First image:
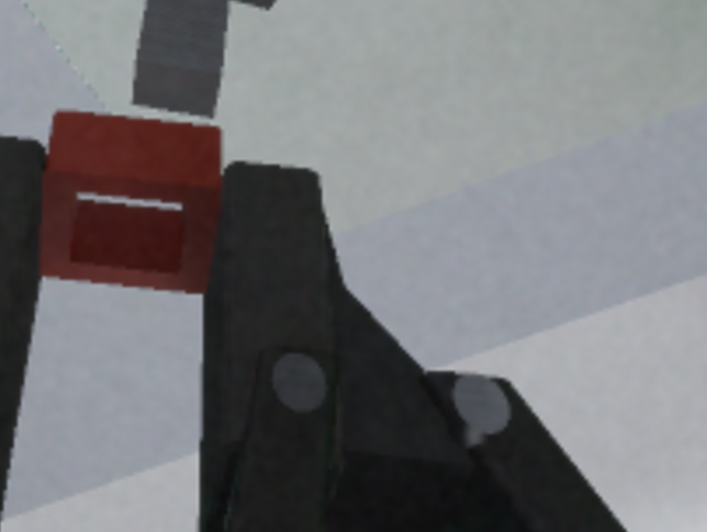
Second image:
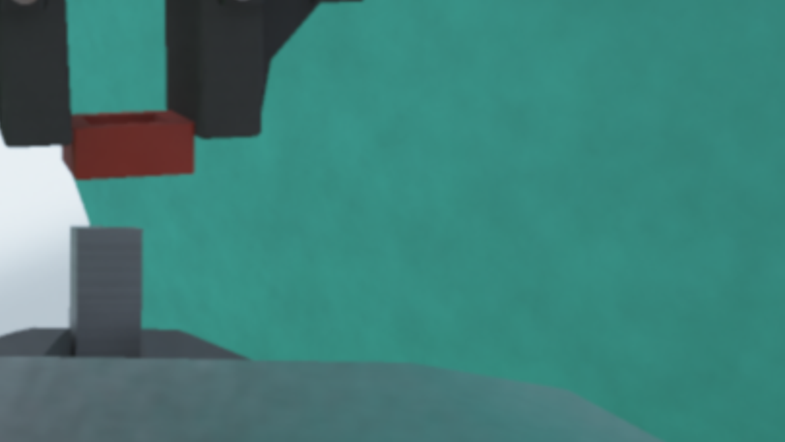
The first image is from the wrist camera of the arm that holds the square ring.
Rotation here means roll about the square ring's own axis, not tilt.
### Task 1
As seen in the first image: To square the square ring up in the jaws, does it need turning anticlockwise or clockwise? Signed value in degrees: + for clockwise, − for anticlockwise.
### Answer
0
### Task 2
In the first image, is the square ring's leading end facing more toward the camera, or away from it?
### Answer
away
